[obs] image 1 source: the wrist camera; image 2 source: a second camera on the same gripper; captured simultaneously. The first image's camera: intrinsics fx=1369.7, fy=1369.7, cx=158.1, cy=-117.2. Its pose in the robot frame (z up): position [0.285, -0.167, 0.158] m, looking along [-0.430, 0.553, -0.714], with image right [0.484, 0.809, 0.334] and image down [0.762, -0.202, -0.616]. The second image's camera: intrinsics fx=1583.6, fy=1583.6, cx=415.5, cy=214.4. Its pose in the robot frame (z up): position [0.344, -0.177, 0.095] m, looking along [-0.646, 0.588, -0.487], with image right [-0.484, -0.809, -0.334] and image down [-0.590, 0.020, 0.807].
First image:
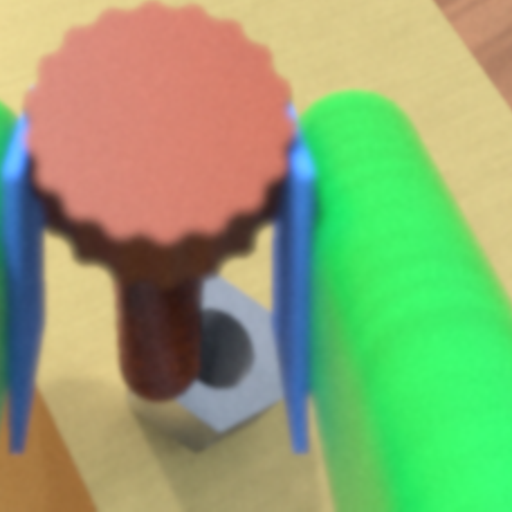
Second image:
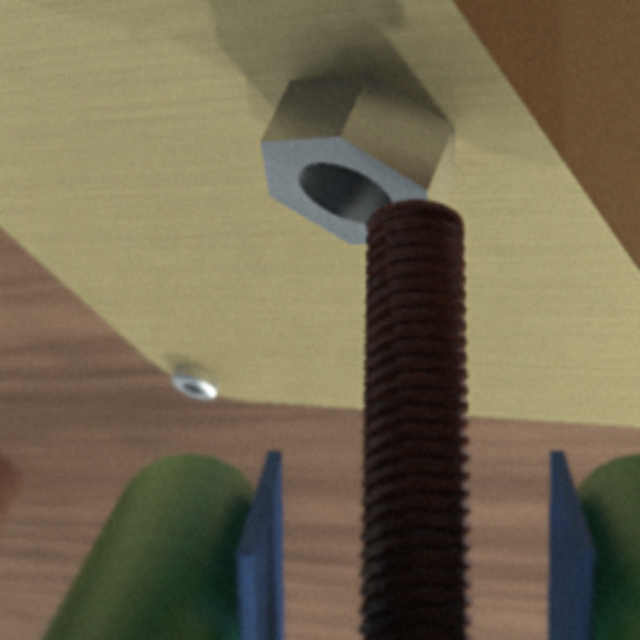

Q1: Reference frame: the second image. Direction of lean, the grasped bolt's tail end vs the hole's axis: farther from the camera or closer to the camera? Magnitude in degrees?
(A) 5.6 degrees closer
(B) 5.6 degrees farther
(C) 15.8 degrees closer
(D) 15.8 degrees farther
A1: A
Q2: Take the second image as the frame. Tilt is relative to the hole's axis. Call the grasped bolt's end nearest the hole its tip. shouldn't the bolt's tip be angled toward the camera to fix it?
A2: yes
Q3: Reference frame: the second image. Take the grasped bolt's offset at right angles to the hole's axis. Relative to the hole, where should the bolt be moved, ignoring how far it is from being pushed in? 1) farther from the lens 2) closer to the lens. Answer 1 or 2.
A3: 1
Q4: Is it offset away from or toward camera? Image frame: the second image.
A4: Toward
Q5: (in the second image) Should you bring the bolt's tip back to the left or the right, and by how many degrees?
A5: The right, 18.8°
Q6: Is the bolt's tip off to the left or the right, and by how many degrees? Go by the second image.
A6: The left, 18.8°
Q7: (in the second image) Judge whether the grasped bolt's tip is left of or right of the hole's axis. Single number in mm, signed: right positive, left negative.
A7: 6.1
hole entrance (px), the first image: (216, 348)
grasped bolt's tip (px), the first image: (158, 363)
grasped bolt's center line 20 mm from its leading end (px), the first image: (158, 277)
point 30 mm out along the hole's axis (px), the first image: (344, 216)
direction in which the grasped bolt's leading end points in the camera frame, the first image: [0.00, 0.64, 0.77]
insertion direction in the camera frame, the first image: [-0.33, 0.62, 0.71]
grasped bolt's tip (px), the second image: (415, 223)
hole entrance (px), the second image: (345, 193)
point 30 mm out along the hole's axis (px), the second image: (199, 522)
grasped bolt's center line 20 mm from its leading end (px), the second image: (415, 459)
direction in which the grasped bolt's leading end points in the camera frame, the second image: [0.00, -0.85, 0.53]
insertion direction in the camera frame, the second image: [0.33, -0.81, 0.49]
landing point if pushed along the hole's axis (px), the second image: (427, 195)
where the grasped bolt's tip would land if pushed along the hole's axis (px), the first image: (149, 374)
